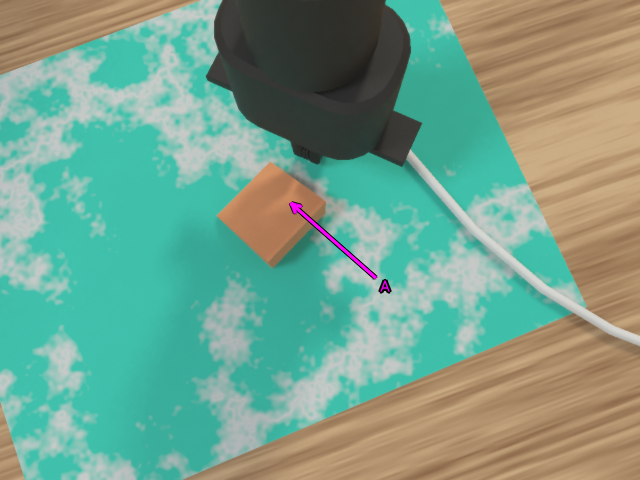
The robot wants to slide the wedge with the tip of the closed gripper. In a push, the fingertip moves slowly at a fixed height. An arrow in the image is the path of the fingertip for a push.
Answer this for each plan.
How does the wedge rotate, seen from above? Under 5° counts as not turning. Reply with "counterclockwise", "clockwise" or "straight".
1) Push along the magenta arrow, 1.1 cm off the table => counterclockwise
